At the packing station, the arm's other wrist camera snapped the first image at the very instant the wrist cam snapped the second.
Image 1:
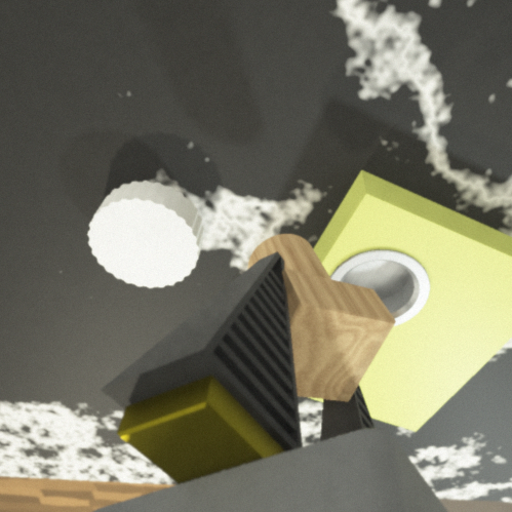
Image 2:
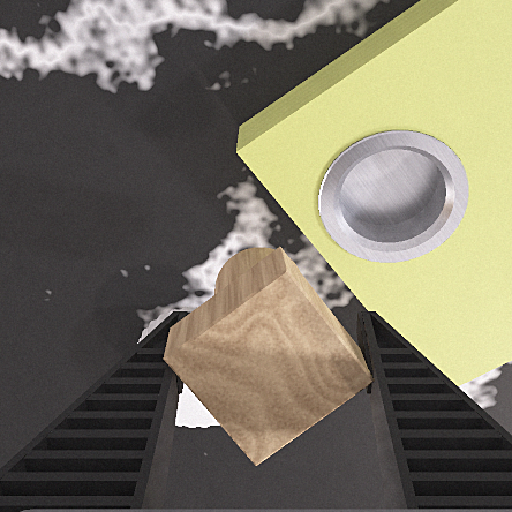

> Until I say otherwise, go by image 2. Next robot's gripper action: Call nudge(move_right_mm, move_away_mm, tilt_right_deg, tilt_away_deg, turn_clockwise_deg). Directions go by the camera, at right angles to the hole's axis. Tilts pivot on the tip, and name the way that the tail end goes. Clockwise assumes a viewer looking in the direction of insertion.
nudge(38.8, -16.6, -6, 16, 0)
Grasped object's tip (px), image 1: (281, 264)
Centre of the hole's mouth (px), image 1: (377, 292)
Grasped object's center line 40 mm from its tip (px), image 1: (317, 337)
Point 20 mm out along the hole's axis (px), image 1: (384, 329)
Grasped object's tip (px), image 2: (259, 290)
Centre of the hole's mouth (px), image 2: (393, 201)
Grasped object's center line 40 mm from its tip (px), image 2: (268, 353)
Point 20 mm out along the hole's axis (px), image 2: (407, 241)
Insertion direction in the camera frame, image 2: [0.00, -0.48, 0.88]
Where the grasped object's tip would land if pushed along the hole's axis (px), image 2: (260, 269)
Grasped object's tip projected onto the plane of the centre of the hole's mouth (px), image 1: (282, 248)

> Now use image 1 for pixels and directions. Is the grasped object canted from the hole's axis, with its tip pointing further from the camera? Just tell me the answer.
Yes
